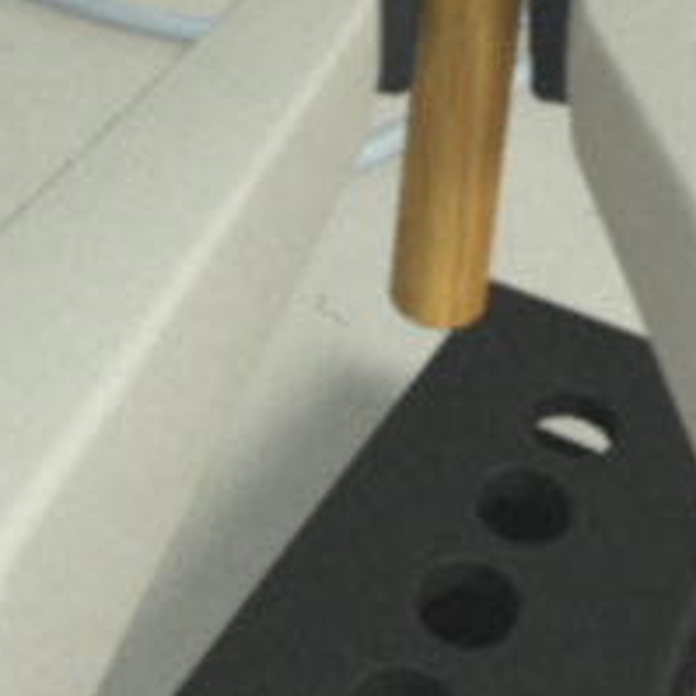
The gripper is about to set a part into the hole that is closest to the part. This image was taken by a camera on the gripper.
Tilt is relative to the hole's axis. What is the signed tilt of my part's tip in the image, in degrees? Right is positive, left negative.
-2.6°

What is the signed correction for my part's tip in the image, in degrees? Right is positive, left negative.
2.6°

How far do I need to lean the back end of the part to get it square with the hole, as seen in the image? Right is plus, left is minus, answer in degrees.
-2.6°

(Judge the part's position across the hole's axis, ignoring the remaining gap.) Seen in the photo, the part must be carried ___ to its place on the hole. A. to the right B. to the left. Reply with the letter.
A

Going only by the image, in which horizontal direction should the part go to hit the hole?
Rightward

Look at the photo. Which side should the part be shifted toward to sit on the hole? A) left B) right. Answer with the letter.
B
